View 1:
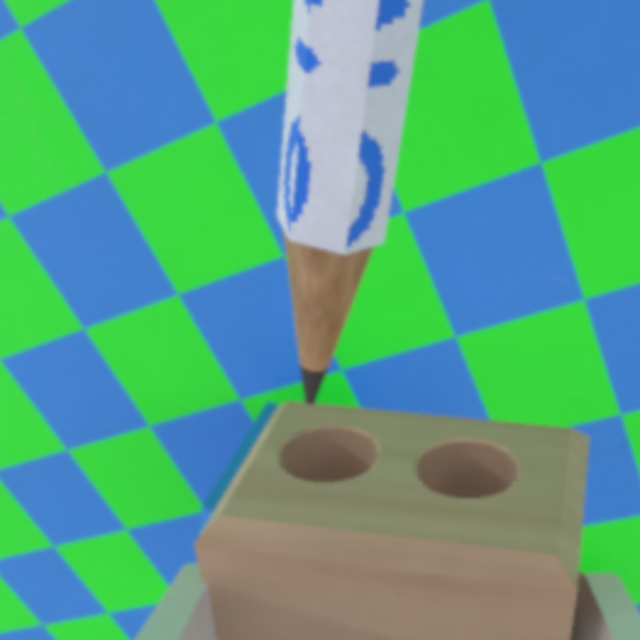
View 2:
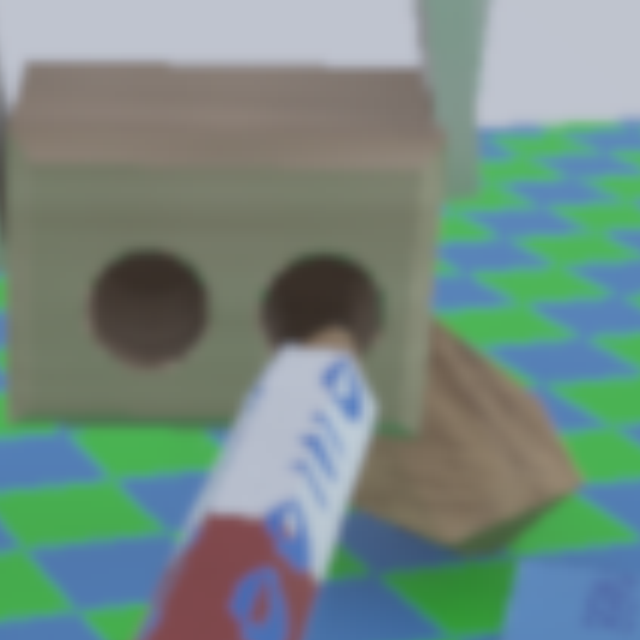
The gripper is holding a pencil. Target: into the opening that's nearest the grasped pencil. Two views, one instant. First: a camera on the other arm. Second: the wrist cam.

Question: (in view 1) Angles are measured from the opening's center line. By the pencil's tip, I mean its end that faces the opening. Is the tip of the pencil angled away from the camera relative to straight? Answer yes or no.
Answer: yes

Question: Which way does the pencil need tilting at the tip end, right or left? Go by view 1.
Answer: Right

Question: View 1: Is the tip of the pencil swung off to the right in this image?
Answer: No.

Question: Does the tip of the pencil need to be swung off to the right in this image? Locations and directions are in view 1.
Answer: Yes.

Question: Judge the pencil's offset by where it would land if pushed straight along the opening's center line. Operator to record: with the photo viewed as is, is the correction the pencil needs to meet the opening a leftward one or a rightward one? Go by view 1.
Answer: Rightward

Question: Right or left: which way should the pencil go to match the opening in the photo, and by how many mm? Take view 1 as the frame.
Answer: Right, 1.7 mm

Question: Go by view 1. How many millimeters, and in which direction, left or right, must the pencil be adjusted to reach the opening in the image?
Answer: 1.7 mm, right
